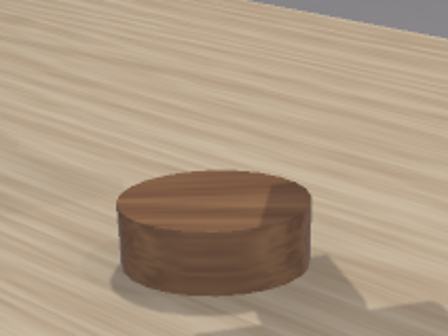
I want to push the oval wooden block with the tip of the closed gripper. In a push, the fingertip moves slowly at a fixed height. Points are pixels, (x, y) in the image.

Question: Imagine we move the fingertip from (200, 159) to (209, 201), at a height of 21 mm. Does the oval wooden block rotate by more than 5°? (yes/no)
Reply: no

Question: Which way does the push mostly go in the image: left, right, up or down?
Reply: down
